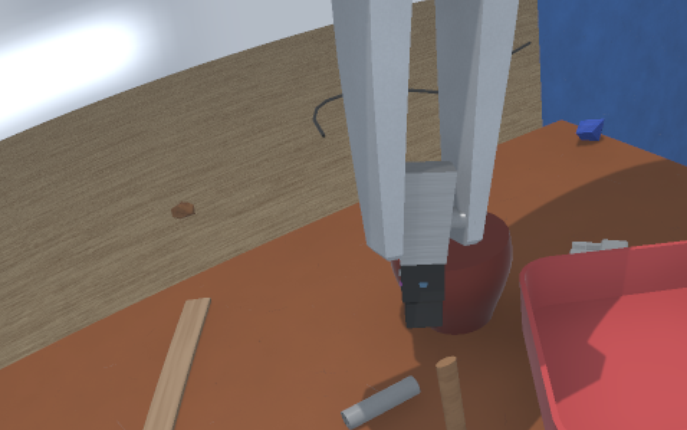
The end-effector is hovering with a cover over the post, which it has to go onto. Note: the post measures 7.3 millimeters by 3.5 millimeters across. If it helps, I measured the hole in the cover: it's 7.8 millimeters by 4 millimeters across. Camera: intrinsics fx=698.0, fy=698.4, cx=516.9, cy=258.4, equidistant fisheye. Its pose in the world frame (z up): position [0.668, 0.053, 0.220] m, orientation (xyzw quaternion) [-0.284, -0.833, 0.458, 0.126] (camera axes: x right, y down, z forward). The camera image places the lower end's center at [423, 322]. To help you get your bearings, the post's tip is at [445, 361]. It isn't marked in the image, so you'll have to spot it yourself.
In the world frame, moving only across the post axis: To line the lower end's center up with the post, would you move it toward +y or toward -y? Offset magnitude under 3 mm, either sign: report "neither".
+y

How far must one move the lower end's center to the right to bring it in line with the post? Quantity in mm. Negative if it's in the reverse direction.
+5.0

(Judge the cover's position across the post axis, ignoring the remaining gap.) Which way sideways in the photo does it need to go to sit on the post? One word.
right

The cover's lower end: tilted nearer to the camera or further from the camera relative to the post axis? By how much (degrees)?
nearer, 12°

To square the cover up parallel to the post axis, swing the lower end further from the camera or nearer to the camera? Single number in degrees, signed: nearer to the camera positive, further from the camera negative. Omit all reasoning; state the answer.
-12

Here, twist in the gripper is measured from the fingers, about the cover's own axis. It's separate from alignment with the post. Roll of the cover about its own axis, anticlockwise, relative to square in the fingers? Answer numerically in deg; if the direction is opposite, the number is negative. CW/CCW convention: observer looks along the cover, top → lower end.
-24

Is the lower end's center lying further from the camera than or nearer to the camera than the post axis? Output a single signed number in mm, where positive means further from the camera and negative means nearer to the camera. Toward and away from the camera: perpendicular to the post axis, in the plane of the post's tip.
+6.4

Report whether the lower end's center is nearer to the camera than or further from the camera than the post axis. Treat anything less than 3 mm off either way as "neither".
further

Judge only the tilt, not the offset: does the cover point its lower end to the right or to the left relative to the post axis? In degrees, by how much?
left, 7°

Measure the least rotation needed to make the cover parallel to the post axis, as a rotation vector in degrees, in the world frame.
[-8, 11, 0]

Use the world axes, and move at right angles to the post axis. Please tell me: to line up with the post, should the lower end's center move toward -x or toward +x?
-x

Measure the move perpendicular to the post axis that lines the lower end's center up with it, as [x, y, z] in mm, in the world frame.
[-1.8, 7.9, 0.0]

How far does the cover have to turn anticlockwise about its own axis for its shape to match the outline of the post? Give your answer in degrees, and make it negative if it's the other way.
+24

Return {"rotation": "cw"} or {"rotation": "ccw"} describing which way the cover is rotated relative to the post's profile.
{"rotation": "cw"}
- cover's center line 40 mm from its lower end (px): [421, 198]
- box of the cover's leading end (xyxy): [405, 316, 443, 329]

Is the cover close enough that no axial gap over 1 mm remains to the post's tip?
no
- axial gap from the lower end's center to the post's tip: 11.8 mm
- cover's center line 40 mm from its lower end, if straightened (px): [406, 211]
